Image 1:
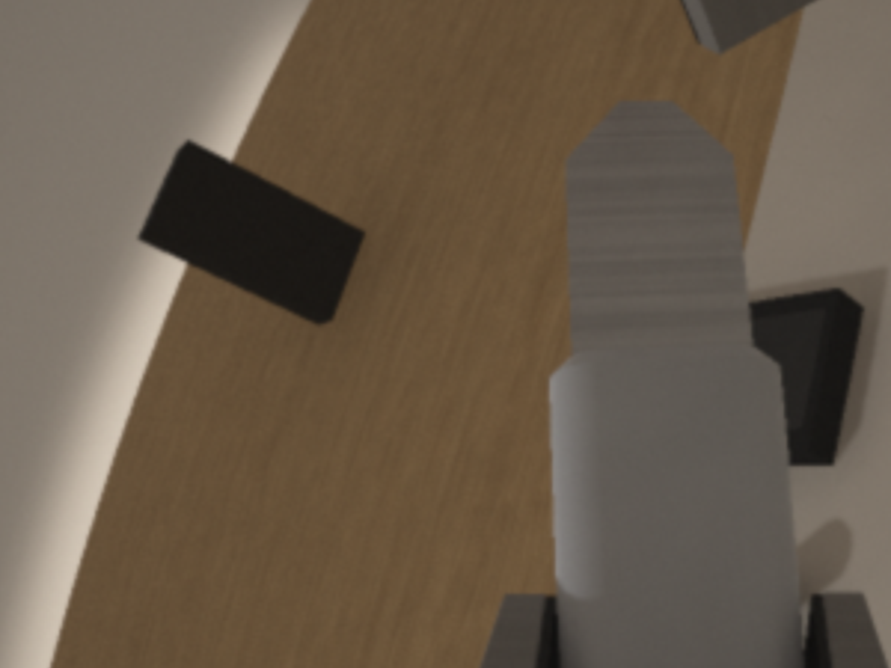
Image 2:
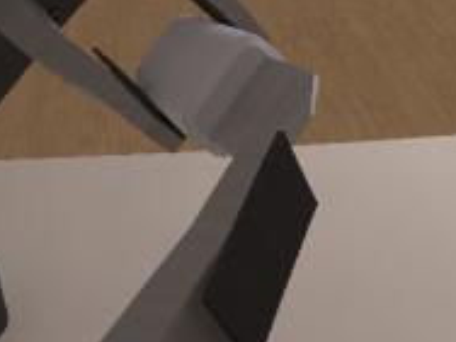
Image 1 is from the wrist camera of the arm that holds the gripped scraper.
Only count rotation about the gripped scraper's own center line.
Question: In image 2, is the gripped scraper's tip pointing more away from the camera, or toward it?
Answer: toward
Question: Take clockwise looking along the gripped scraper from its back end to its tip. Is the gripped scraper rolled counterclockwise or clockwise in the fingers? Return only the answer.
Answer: clockwise
